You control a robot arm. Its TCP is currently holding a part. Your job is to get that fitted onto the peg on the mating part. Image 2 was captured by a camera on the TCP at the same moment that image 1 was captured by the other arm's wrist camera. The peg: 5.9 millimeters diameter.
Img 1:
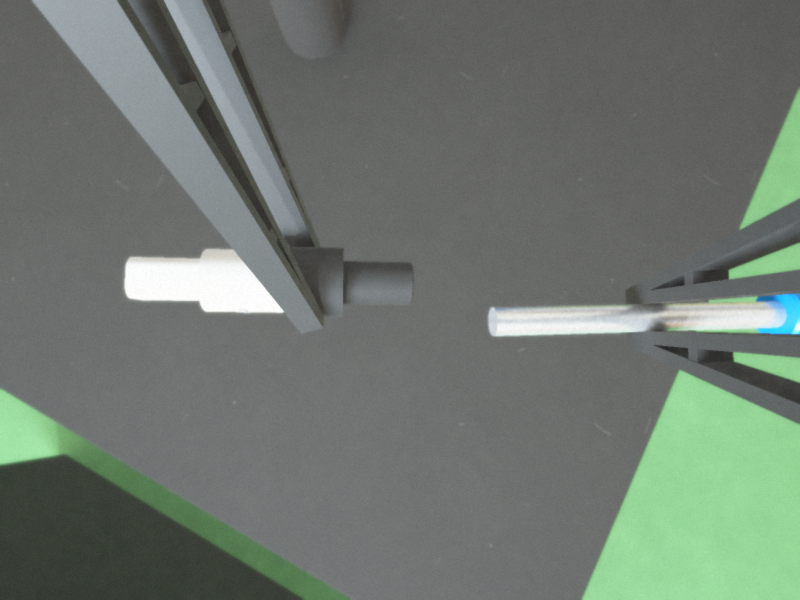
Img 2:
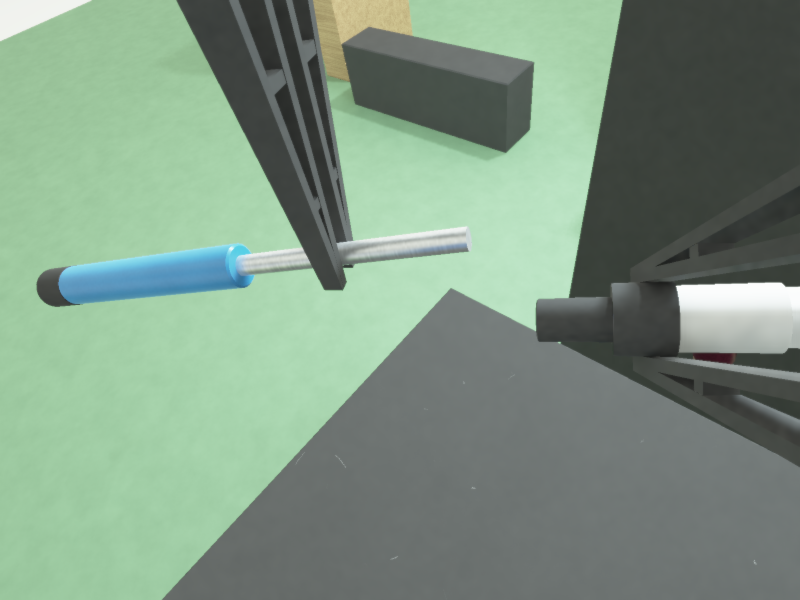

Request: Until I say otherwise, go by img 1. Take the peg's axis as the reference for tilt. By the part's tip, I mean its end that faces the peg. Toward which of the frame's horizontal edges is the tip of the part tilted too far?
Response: Toward the bottom edge
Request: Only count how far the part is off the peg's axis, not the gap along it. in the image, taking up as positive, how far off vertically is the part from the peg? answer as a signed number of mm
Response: +8.7 mm
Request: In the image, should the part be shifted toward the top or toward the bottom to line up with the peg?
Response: Toward the bottom
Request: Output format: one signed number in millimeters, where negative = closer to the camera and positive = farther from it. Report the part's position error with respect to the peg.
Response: 19.1
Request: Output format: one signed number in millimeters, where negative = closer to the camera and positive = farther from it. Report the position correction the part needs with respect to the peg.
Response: -19.1
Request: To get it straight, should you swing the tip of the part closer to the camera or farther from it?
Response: farther
